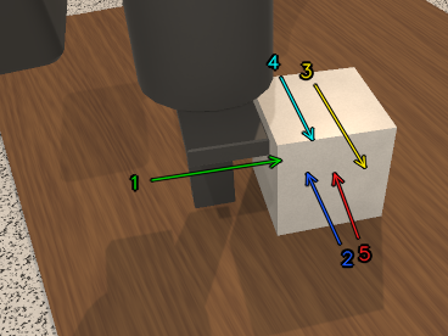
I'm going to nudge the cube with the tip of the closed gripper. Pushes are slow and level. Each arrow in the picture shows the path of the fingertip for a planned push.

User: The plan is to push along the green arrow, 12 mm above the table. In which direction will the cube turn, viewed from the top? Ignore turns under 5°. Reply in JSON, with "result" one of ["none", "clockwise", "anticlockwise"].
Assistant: {"result": "clockwise"}
